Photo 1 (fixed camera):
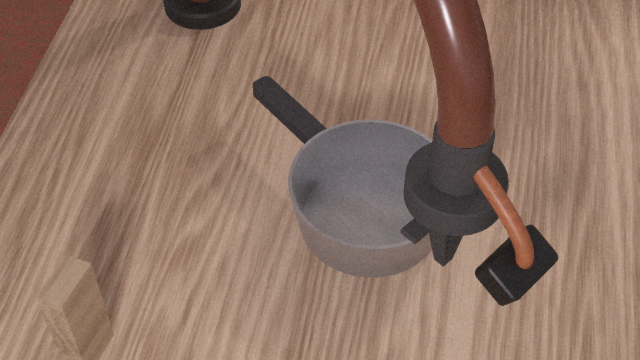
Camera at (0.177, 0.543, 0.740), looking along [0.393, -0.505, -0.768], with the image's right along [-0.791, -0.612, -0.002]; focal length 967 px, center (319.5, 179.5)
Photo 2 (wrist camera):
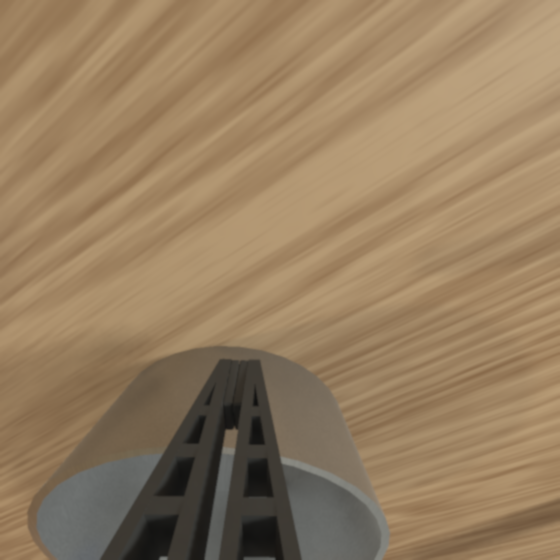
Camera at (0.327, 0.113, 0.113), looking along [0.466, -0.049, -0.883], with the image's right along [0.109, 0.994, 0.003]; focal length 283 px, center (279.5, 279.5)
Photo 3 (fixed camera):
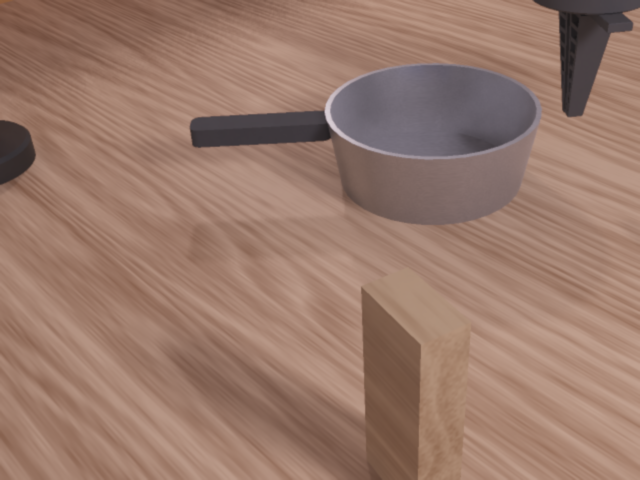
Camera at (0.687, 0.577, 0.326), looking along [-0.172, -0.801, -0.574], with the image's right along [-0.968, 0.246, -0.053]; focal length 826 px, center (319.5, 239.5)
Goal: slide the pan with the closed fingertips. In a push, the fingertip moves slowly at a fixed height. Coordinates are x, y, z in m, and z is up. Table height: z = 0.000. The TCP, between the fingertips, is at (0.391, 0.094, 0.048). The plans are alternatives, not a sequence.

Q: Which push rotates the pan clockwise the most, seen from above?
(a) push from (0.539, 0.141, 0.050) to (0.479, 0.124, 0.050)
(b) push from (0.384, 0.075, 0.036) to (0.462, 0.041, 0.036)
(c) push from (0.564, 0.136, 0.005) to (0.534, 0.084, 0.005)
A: (c)
